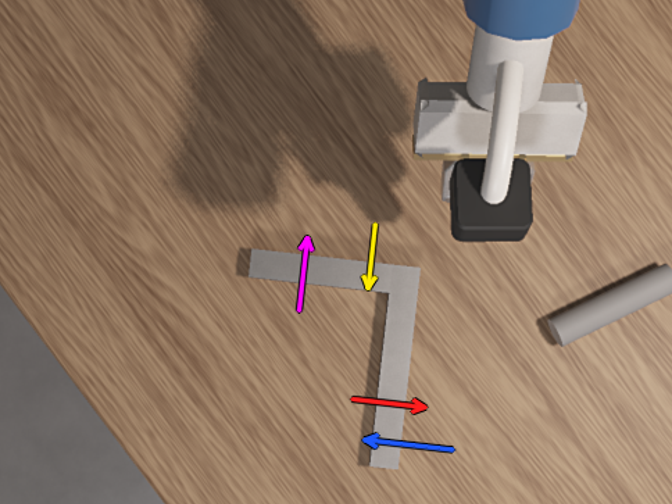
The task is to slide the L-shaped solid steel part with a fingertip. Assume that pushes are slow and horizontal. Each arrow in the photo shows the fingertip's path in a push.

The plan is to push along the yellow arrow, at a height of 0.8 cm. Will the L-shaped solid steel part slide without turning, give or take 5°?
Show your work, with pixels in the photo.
The push goes from (375, 224) to (368, 288).
In the photo, it goes mostly down.
The center of mass is at (363, 327).
The push's line passes through the center of mass.
Pushing down, through the center of mass, slides it with almost no turn.
Answer: Yes
